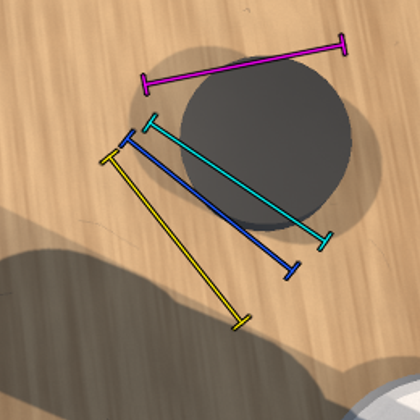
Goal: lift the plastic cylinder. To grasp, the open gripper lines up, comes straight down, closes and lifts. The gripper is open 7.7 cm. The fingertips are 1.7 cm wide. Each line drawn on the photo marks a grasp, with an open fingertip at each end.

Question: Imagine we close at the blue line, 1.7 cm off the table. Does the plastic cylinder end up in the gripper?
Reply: No.
